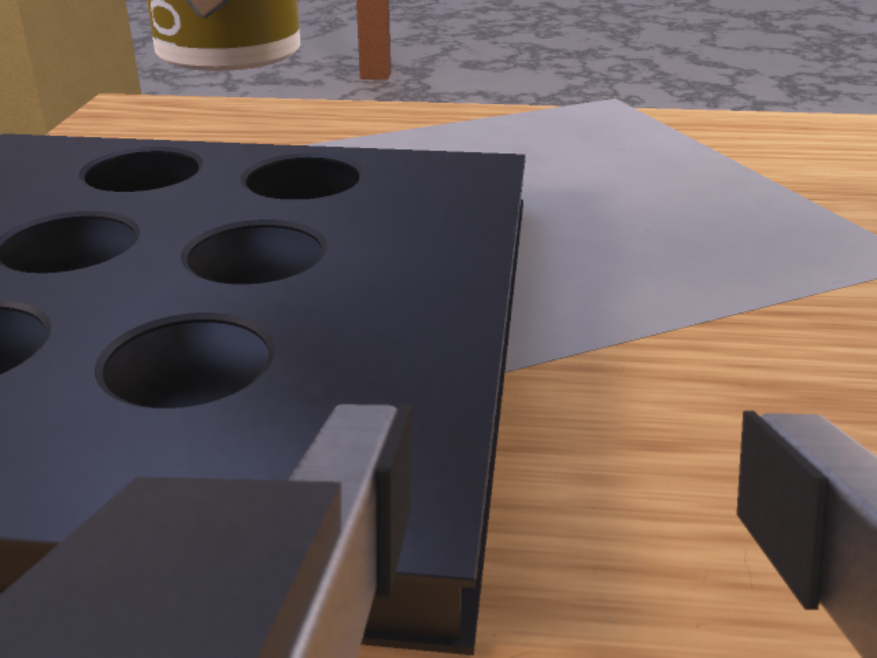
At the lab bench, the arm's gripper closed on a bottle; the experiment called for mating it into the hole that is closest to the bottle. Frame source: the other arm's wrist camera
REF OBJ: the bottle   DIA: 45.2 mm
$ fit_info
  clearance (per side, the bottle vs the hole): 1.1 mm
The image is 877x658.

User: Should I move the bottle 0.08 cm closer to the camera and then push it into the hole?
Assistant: Yes. It's already straight, so go ahead.
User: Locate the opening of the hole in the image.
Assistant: (254, 249)
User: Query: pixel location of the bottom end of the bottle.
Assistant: (229, 52)
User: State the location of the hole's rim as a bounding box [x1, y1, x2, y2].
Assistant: [186, 221, 321, 281]
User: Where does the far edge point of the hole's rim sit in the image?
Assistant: (251, 222)
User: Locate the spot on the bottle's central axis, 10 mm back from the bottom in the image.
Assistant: (225, 20)
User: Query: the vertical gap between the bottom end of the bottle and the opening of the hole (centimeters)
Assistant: 6.95 cm
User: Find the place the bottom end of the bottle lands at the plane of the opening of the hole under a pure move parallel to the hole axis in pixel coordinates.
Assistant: (252, 249)
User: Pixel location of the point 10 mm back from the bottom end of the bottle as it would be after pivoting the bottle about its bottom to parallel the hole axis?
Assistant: (225, 20)
